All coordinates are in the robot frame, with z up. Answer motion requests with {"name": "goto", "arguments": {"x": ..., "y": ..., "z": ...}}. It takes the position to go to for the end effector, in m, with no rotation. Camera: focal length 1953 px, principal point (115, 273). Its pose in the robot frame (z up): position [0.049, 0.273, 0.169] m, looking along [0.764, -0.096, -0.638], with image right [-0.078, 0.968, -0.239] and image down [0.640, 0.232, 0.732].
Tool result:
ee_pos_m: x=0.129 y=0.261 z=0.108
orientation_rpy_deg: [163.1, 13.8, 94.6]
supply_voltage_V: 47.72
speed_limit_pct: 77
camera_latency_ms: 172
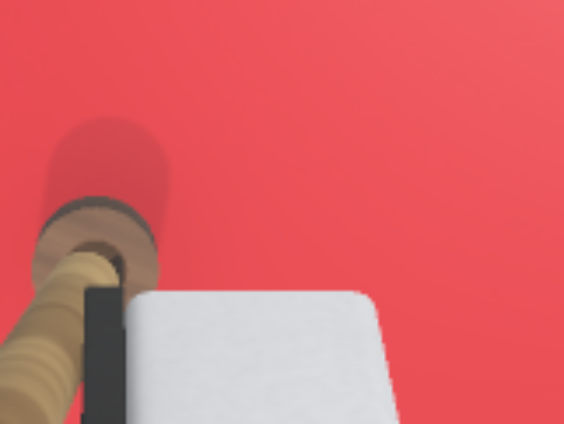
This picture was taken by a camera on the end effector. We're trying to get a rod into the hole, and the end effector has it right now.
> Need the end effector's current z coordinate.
0.108

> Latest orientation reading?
[163.1, 13.8, 94.6]
